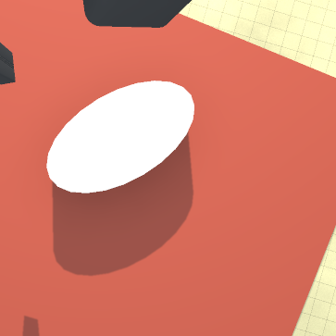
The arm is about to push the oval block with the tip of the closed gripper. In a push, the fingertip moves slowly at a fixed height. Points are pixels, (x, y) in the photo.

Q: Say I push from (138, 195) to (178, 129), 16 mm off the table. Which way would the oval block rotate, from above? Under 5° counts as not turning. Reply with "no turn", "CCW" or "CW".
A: CCW
